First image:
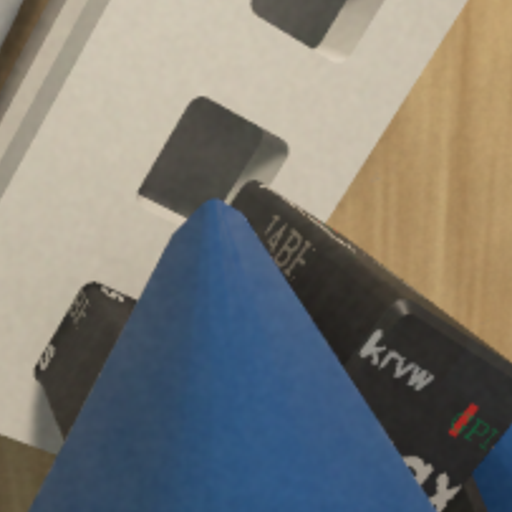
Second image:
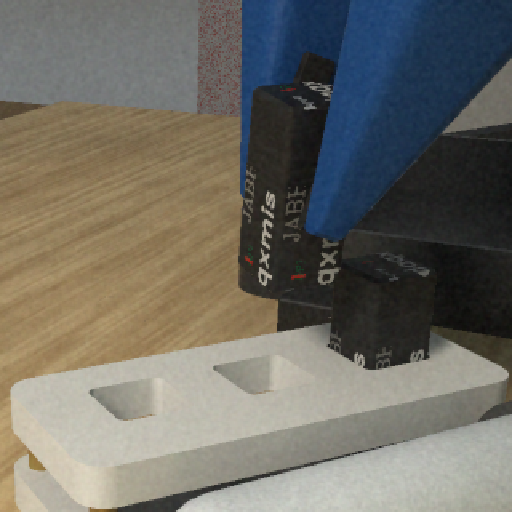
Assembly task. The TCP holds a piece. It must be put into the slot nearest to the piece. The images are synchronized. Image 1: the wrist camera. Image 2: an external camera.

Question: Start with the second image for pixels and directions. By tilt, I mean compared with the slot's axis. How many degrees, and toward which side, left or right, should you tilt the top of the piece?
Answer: 3 degrees, left
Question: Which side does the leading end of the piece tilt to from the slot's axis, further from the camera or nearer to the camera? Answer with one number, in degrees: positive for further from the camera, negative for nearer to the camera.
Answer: 5
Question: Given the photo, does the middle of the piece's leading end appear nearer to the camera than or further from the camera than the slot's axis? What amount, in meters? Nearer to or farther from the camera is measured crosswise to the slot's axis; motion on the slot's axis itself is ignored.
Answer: Further, 0.0025 m
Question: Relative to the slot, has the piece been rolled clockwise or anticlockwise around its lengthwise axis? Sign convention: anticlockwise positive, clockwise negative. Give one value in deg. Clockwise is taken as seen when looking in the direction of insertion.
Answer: -4
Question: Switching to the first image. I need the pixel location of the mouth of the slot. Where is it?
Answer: (213, 173)
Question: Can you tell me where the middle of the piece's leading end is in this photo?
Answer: (261, 264)
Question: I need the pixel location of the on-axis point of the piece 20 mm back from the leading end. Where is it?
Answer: (337, 342)
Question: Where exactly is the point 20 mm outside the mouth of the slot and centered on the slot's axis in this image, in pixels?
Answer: (283, 232)
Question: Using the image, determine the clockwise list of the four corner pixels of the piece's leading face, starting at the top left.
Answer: (249, 182), (343, 244), (272, 341), (177, 285)
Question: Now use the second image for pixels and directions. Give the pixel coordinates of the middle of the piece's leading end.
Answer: (287, 274)
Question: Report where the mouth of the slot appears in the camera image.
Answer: (264, 373)
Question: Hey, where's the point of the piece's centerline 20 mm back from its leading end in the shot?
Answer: (298, 172)
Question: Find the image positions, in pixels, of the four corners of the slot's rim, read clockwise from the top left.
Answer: (209, 366), (277, 353), (321, 381), (250, 395)
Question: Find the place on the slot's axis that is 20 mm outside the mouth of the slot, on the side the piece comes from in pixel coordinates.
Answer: (268, 274)
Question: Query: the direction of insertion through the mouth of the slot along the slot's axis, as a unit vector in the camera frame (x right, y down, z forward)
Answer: [0.02, 0.92, 0.40]
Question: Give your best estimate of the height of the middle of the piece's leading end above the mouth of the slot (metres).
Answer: 0.0193 m
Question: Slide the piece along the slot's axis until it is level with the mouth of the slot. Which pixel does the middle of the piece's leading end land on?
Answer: (282, 369)
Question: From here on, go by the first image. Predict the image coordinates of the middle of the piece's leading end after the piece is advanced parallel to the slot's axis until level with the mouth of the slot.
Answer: (197, 204)
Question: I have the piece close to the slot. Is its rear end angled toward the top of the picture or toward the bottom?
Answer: Top
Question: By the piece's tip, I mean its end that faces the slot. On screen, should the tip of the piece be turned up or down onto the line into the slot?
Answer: up
